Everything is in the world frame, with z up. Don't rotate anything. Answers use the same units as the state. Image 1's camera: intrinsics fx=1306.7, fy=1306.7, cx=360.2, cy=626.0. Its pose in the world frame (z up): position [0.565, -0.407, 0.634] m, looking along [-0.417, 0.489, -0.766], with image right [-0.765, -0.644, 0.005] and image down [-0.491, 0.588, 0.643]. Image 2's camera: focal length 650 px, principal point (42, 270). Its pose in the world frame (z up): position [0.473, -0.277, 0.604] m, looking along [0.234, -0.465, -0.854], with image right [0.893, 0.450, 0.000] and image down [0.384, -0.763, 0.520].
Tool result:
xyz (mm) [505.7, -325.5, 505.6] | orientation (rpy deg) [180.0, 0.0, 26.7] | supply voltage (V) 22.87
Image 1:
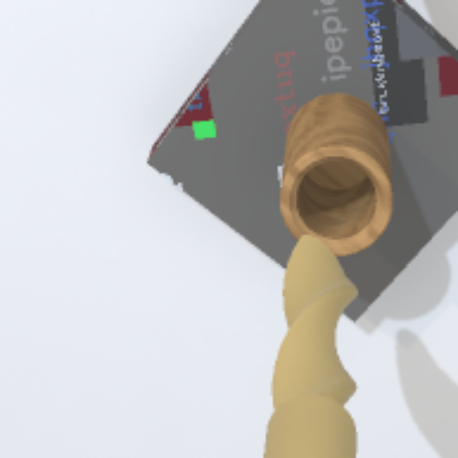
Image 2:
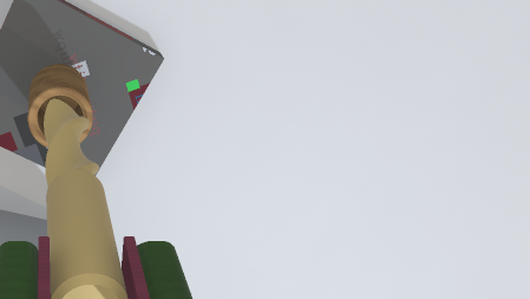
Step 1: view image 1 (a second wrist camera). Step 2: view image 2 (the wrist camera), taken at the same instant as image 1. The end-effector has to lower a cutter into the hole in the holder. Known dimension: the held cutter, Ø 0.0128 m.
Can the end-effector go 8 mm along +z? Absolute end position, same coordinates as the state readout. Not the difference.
[505.7, -325.5, 513.6]
